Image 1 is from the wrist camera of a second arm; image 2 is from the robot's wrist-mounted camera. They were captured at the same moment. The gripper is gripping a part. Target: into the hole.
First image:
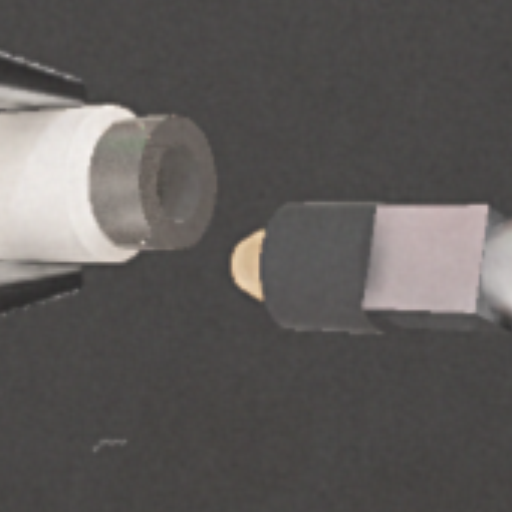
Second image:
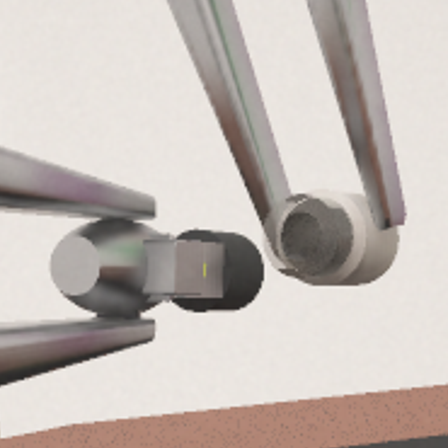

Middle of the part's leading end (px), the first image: [245, 264]
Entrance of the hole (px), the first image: [179, 182]
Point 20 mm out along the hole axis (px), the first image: [340, 178]
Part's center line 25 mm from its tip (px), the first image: [457, 269]
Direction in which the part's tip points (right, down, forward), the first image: [-0.76, -0.01, 0.65]
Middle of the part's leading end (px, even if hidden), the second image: [246, 272]
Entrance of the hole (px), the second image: [299, 236]
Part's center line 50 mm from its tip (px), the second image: [77, 265]
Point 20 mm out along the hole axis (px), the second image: [247, 232]
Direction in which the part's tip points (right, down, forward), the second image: [0.52, -0.02, 0.85]
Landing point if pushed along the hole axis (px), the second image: [261, 272]
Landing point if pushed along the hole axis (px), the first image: [200, 263]

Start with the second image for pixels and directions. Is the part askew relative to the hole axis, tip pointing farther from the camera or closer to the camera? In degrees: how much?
Closer, 1°

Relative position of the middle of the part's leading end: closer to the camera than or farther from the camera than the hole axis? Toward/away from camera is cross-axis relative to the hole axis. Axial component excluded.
Farther

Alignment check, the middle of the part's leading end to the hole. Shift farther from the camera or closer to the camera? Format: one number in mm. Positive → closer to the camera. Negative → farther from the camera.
7.4

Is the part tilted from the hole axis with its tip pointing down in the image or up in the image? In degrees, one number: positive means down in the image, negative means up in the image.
1

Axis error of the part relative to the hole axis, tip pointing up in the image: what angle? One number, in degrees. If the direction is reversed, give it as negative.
-1
